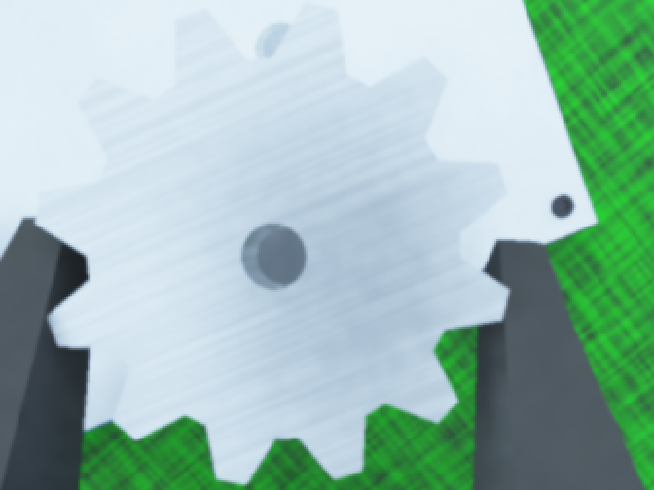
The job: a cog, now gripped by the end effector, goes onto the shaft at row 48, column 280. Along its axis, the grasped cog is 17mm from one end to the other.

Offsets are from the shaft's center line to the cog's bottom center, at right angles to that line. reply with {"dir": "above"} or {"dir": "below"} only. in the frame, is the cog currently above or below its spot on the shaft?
{"dir": "below"}
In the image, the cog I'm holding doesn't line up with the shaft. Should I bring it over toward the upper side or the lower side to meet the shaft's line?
upper
